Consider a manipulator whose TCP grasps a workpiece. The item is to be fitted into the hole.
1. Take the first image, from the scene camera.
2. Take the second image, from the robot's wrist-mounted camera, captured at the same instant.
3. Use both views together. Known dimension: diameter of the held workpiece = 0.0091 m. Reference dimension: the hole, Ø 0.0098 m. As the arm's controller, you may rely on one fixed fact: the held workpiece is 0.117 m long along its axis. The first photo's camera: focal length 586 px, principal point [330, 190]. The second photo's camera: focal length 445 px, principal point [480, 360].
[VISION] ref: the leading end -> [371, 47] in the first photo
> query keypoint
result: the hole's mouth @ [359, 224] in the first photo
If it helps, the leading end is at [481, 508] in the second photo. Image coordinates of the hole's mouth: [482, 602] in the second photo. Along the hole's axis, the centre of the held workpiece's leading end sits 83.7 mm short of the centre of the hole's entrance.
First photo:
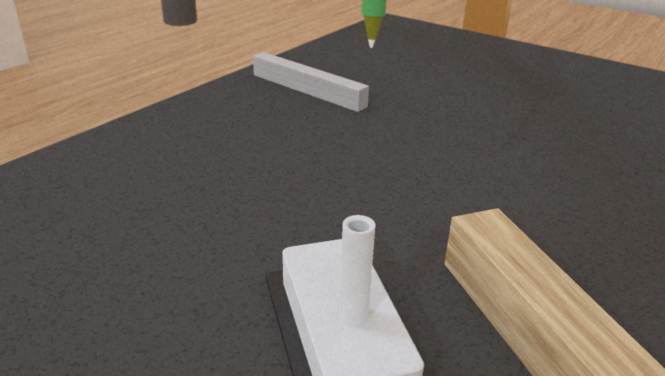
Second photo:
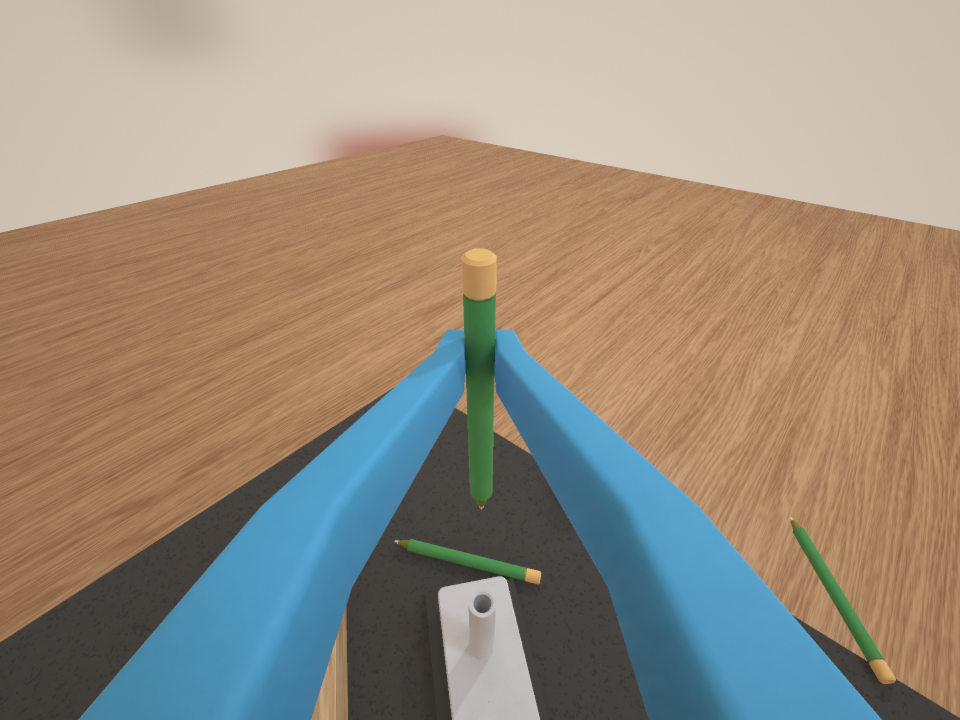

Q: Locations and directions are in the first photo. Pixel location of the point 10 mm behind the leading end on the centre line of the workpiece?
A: [372, 20]
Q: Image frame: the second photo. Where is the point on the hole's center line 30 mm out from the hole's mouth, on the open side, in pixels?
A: [482, 574]
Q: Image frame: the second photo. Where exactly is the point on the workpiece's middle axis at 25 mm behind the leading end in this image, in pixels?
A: [481, 472]
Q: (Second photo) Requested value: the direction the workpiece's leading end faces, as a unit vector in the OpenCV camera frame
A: [0.01, 0.77, 0.64]
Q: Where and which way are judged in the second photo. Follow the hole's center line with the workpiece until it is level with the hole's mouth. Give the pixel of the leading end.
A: [481, 600]
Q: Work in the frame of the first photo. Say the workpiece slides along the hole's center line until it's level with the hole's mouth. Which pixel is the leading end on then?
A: [360, 225]
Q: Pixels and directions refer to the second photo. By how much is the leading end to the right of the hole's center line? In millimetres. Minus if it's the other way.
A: -1
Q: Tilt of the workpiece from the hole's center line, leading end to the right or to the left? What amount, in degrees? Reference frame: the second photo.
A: 0°
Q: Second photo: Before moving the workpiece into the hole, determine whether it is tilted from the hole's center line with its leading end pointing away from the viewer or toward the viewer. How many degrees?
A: away, 2°
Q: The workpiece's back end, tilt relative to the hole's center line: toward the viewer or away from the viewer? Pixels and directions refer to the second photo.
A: toward
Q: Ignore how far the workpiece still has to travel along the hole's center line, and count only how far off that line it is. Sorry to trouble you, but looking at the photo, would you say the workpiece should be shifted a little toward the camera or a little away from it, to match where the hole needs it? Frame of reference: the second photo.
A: toward
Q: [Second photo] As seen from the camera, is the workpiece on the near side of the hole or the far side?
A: far
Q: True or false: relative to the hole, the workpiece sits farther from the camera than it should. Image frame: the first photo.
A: False
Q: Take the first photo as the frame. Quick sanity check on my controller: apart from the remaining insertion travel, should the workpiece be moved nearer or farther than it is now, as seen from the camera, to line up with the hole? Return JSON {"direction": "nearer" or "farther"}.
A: {"direction": "farther"}
